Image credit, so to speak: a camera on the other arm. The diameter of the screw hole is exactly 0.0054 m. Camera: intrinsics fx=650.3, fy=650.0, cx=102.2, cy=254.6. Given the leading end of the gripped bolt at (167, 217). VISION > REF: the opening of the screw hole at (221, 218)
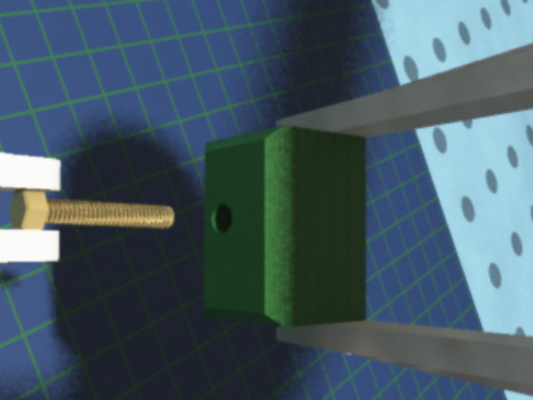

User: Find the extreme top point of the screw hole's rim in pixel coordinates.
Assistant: (222, 203)

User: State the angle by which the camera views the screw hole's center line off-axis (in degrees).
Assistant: 48

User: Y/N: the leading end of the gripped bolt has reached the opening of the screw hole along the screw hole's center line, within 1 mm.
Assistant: No

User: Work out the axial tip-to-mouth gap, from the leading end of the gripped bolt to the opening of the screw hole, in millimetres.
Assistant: 11

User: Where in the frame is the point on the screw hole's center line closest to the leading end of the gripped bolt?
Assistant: (175, 216)

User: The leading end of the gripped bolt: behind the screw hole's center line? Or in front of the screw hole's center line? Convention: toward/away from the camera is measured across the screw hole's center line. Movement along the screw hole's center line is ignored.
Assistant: Behind

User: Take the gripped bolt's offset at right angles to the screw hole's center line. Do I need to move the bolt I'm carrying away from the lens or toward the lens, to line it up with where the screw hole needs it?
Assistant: I need to move it toward the lens.

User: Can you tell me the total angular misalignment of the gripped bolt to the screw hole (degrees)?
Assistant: 1
